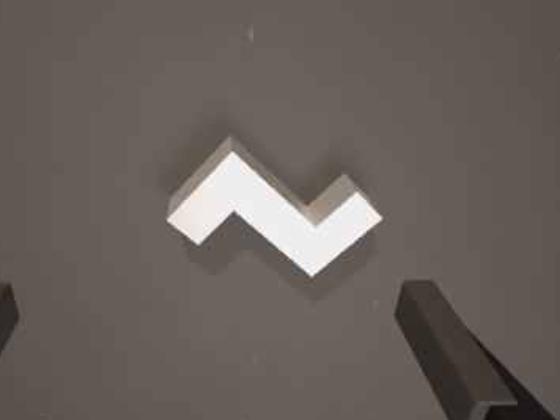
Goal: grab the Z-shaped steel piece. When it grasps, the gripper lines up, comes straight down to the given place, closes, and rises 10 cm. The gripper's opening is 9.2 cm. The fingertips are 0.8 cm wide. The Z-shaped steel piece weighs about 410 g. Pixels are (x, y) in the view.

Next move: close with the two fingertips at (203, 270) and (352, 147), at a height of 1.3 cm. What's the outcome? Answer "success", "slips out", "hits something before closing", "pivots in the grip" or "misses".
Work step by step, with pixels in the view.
Way in: clear.
The fingers overlap it by 1.0 cm from their tips.
Width at the pads: 1.9 cm
Once gripped, the pads press on it head-on.
Weight: about 410 g
Center of mass: (272, 208), 0.1 cm horizontally from the middle of where it's gripped
The pads can hold that.
Answer: success
